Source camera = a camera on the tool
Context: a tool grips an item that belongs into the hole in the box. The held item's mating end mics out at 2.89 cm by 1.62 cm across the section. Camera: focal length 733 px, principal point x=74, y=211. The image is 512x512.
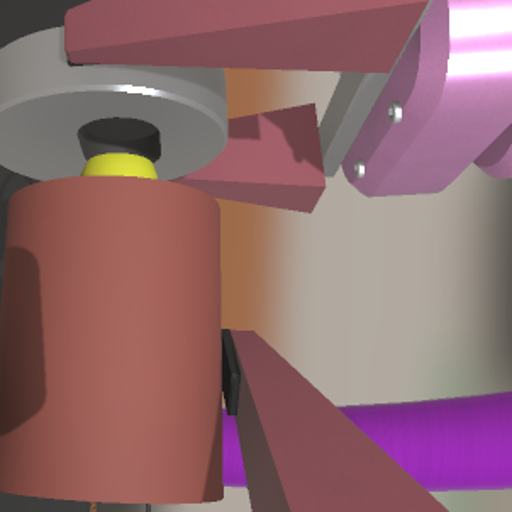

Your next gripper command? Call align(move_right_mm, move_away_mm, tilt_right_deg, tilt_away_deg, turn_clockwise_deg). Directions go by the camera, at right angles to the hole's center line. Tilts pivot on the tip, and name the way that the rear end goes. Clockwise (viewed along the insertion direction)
align(1.4, 18.3, 1, -2, -16)
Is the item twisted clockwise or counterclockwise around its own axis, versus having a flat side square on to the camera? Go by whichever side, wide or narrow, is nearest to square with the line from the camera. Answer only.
clockwise
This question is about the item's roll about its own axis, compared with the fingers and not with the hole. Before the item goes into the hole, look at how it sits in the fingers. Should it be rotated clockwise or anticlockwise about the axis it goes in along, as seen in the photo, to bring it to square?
It should be rotated anticlockwise.
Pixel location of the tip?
x=114, y=173
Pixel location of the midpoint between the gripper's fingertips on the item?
x=108, y=345
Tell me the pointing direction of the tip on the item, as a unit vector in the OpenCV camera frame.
[0.04, -0.96, 0.28]
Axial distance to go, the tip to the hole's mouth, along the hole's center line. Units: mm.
14.6 mm
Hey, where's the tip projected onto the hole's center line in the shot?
x=120, y=200
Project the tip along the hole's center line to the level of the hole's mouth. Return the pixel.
x=114, y=113
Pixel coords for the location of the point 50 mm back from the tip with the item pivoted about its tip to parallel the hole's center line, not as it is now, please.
x=112, y=404
